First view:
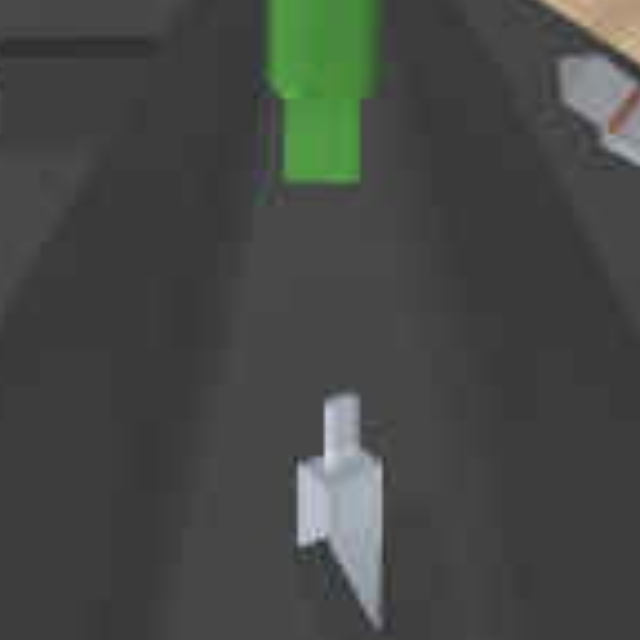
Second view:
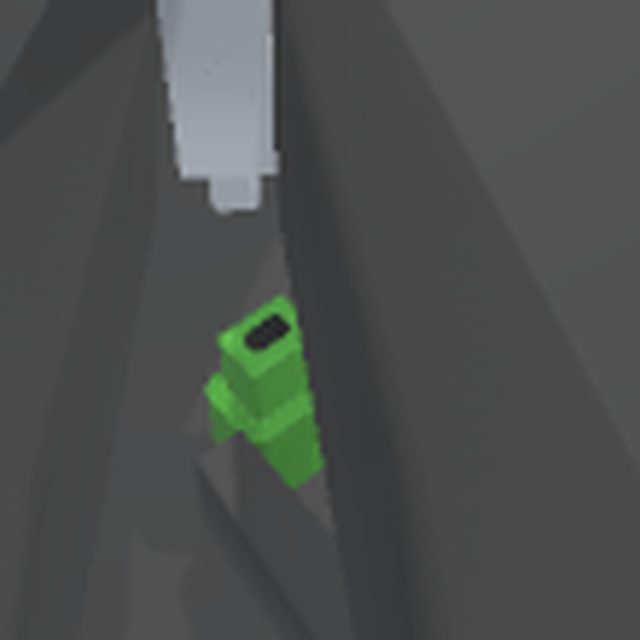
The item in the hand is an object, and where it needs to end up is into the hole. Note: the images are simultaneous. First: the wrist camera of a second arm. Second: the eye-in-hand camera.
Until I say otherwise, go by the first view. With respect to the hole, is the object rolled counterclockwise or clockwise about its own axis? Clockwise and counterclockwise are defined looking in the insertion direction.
clockwise

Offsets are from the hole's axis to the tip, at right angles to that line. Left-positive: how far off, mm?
-2 mm

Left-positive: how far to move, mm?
2 mm

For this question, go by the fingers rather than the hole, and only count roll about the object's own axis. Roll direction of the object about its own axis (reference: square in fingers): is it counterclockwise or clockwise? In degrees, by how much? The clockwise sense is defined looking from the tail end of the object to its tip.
Can't tell exactly from this view: somewhere between 9° clockwise and 26° counterclockwise. A closer look or another angle would help.

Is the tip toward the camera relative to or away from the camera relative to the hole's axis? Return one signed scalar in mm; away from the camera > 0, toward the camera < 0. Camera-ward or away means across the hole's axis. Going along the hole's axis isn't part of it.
-1
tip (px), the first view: (341, 401)
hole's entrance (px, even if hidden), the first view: (322, 172)
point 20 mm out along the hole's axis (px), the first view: (319, 357)
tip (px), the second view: (235, 200)
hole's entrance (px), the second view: (266, 333)
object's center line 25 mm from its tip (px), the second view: (215, 6)
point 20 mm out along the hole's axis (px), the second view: (255, 210)
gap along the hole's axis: 25 mm
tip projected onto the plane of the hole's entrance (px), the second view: (250, 353)
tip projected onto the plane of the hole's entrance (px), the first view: (345, 175)
